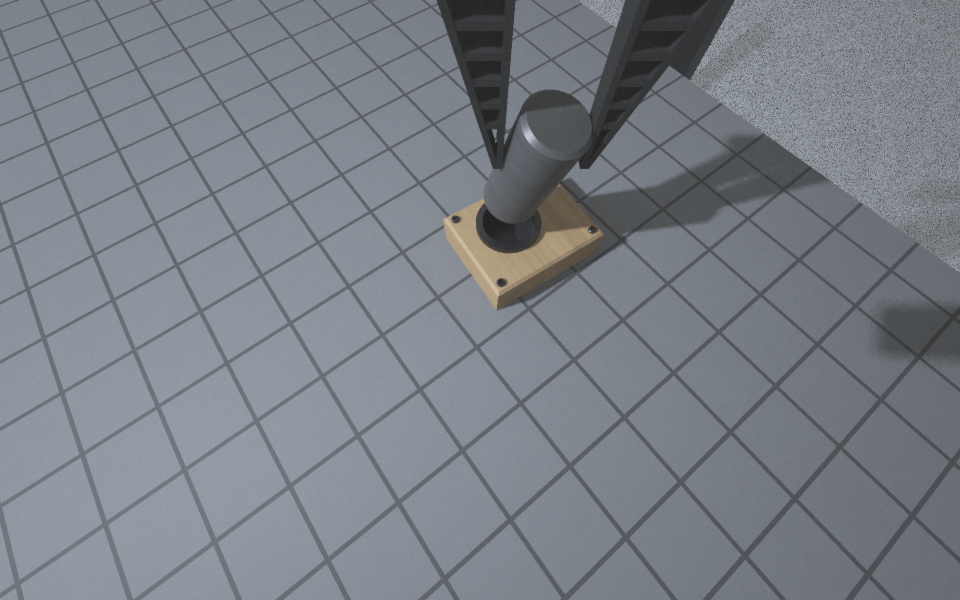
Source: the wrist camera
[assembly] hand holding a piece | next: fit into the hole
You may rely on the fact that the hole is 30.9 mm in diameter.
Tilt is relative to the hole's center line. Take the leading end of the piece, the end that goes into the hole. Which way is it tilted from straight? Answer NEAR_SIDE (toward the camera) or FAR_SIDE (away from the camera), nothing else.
FAR_SIDE

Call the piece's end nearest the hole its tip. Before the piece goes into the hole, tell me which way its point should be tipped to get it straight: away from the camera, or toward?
Toward

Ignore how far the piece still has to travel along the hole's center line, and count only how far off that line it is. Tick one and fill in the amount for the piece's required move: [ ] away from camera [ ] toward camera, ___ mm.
Toward camera, 1.4 mm

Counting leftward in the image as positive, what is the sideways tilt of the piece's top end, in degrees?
-14°

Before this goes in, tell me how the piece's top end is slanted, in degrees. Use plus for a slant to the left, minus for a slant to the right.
-14°
